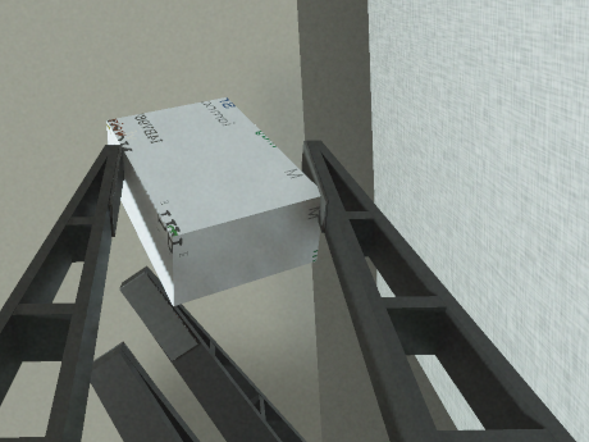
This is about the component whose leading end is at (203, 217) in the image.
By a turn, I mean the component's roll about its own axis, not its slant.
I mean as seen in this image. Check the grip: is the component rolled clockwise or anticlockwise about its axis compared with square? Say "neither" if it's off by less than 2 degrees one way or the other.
anticlockwise
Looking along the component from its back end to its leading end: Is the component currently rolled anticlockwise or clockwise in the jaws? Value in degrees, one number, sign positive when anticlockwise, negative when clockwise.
22.0
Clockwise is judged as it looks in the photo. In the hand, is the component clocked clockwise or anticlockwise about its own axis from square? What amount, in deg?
anticlockwise, 22.0 degrees
